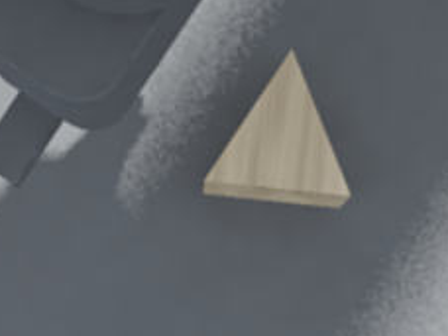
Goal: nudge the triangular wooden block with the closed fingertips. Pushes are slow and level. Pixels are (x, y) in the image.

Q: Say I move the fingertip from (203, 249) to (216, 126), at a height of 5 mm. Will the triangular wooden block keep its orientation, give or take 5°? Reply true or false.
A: false
